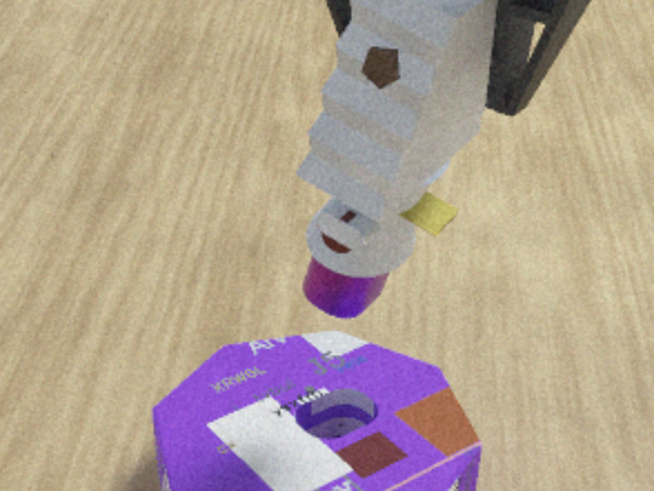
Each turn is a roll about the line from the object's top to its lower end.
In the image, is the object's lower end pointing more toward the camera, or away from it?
away

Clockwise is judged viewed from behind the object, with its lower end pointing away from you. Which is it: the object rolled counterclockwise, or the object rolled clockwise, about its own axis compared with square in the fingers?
counterclockwise

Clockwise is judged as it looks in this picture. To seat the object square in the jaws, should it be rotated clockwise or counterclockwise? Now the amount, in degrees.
7 degrees clockwise
